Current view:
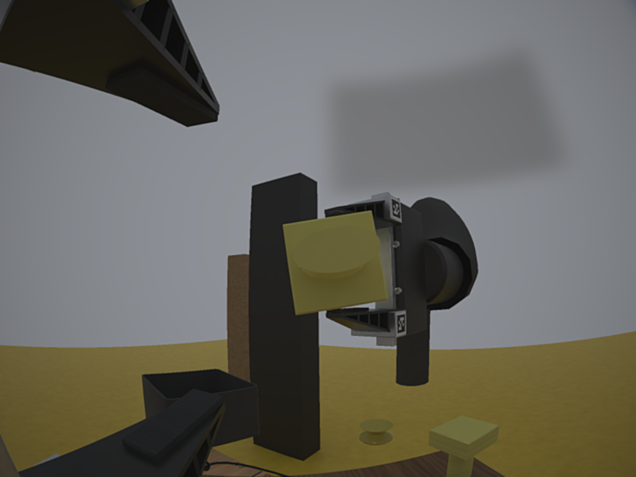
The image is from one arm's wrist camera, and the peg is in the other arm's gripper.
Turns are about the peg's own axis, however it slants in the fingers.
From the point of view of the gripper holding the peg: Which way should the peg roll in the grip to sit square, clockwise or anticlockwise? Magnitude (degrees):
anticlockwise, 8°
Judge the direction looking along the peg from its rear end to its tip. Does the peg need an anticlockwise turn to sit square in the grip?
yes
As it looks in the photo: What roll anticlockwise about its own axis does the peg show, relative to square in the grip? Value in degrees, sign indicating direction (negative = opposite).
8
